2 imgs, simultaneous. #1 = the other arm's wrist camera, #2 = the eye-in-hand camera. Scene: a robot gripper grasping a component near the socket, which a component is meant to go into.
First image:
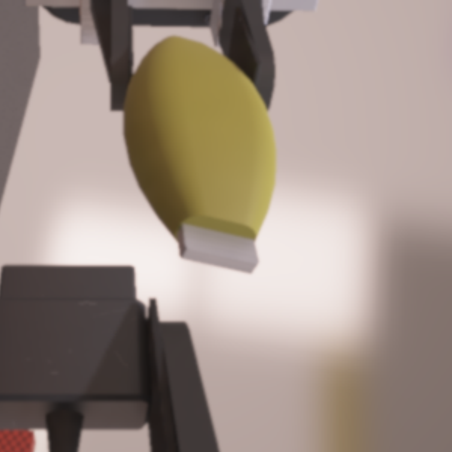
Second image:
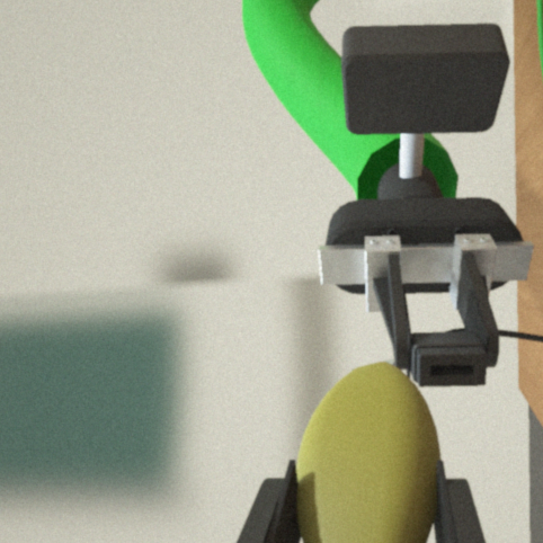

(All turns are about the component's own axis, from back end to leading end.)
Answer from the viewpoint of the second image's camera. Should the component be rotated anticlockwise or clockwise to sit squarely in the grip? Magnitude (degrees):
Clockwise, 16°
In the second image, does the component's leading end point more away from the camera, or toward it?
Away
